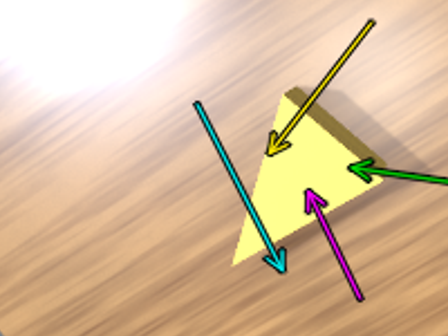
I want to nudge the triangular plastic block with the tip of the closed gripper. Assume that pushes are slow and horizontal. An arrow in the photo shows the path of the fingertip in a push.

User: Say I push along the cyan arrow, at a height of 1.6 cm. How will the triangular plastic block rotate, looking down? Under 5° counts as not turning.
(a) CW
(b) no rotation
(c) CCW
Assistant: c
